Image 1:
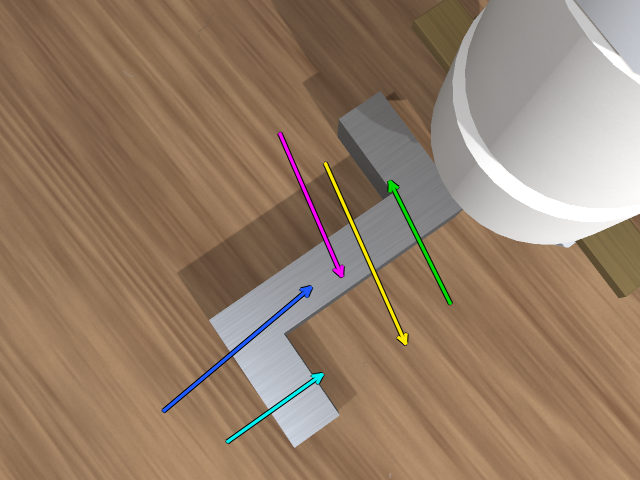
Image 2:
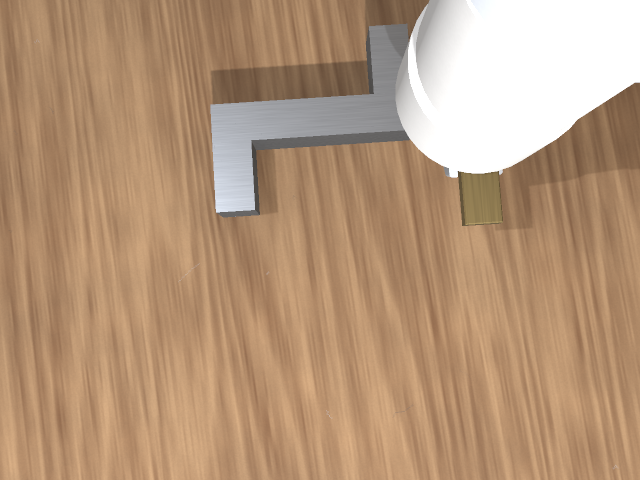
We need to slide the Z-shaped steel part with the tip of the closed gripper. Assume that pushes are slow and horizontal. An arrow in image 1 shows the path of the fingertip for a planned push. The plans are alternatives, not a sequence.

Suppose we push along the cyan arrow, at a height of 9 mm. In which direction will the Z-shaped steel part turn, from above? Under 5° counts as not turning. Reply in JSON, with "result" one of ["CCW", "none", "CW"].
{"result": "CCW"}

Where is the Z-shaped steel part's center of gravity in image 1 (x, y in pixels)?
(338, 266)

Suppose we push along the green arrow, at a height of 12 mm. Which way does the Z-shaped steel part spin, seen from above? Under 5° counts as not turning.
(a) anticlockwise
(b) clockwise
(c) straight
a
